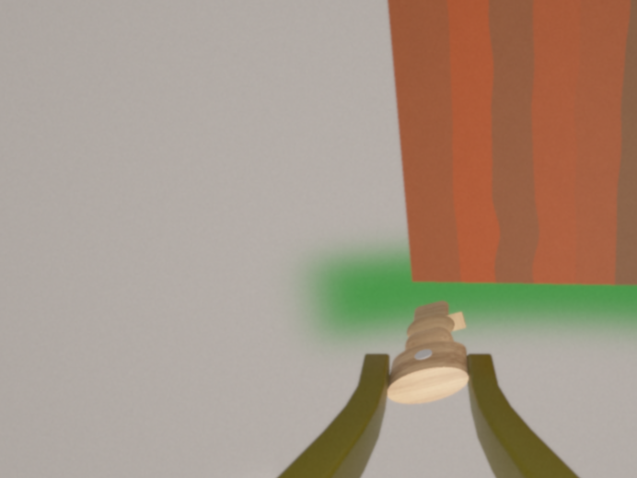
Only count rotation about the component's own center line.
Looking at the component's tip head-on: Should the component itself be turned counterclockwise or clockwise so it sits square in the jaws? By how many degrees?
Counterclockwise, 16°
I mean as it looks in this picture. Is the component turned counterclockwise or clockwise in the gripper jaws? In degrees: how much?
Counterclockwise, 16°
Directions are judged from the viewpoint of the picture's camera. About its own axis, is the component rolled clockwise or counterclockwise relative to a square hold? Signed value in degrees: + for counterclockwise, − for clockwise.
16
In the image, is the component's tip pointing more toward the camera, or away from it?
Away
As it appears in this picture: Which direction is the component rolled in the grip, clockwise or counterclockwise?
Counterclockwise
